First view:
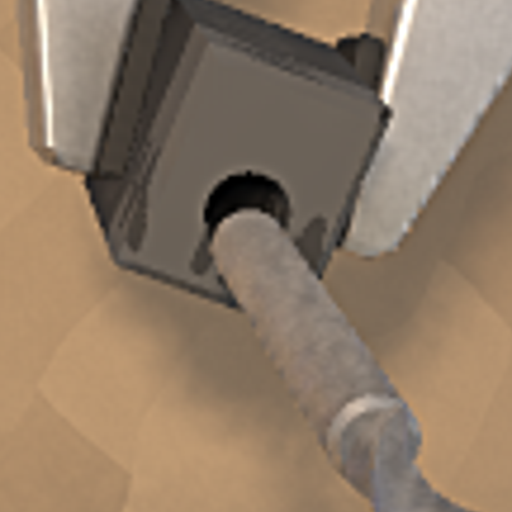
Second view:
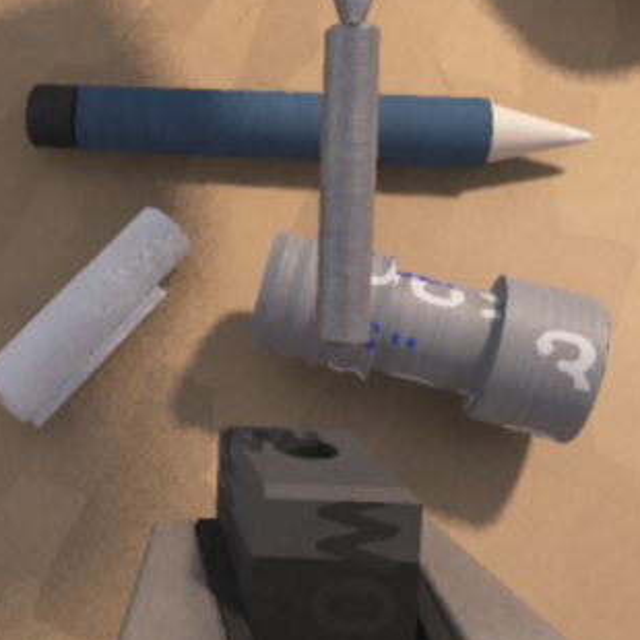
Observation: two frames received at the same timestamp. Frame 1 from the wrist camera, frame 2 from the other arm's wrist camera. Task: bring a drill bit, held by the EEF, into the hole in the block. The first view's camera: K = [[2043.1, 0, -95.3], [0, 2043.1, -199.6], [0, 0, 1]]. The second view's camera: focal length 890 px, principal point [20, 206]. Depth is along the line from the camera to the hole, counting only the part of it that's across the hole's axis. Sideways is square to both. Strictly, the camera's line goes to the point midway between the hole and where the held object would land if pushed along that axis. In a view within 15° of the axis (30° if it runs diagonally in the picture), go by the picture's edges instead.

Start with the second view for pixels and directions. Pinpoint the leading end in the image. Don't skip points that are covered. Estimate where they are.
[341, 341]
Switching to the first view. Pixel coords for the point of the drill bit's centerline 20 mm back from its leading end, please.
[331, 374]
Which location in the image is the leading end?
[247, 244]
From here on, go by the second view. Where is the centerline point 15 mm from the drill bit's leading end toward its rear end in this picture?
[347, 178]
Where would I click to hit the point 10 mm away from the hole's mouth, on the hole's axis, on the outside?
[310, 342]
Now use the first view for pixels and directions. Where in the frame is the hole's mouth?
[247, 213]
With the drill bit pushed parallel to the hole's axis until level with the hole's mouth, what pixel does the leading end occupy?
[216, 189]
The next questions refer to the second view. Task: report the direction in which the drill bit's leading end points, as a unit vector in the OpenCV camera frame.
[0.00, 1.00, 0.09]
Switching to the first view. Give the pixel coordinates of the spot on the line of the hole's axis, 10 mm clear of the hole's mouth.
[279, 267]
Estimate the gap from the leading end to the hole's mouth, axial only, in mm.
10
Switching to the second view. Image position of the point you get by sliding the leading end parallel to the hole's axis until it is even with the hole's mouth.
[336, 452]
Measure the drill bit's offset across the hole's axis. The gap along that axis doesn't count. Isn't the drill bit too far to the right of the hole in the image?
Yes
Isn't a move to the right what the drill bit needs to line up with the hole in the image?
No
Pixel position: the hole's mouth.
[305, 448]
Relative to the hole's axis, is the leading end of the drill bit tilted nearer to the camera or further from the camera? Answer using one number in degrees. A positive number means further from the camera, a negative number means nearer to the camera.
1
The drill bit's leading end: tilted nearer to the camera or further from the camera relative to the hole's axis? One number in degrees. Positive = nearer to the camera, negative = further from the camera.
-1
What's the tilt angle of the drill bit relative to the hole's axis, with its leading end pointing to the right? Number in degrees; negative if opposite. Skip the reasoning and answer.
1
